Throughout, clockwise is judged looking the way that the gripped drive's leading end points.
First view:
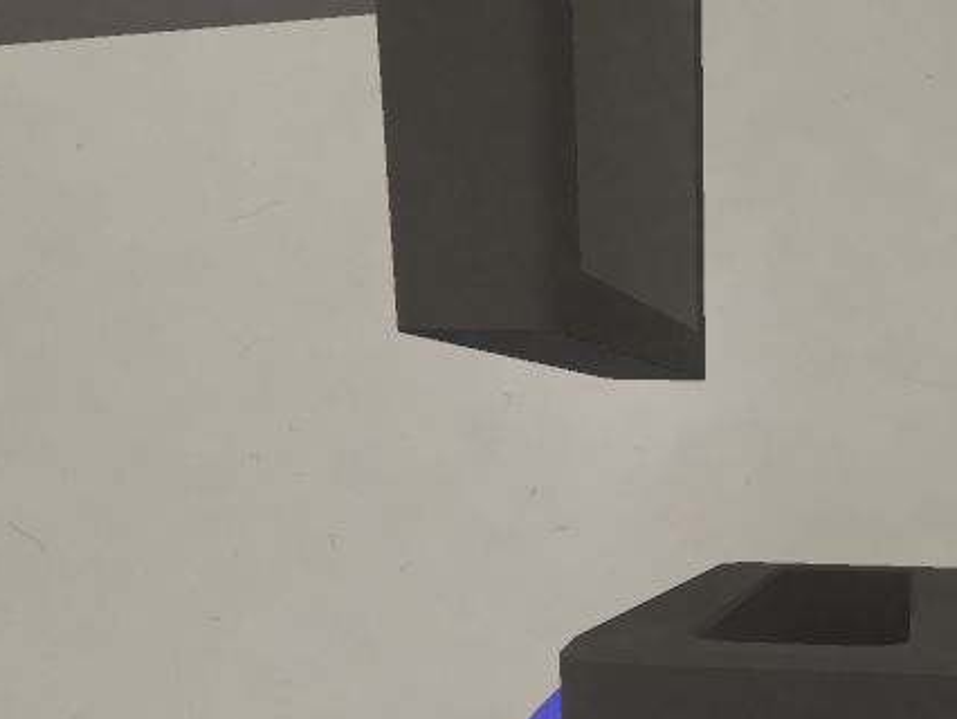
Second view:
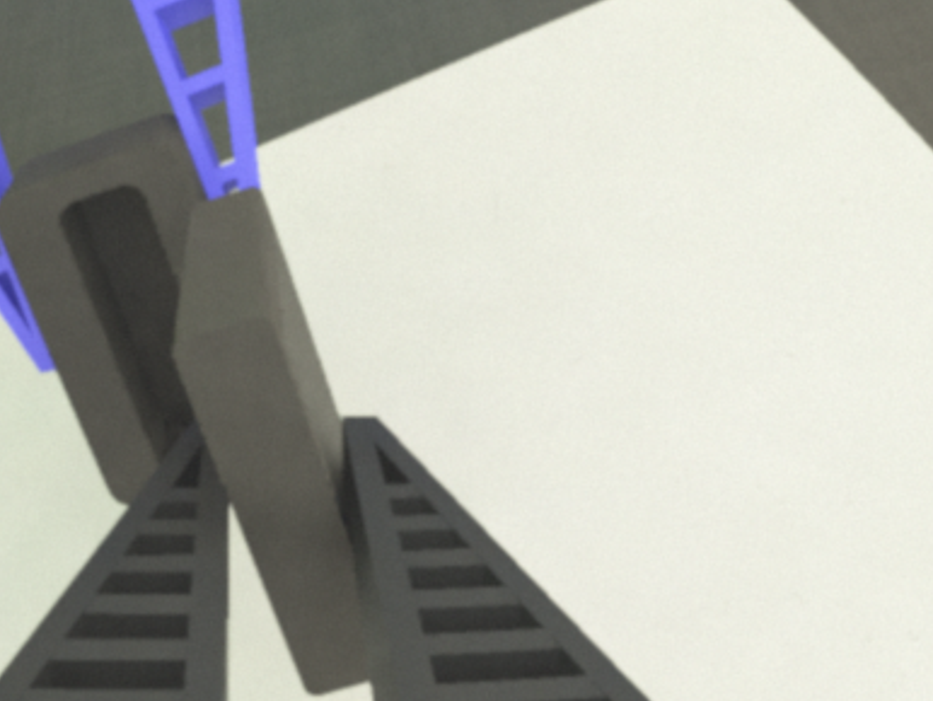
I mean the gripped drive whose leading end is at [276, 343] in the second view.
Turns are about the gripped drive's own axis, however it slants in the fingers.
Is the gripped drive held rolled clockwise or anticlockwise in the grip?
anticlockwise
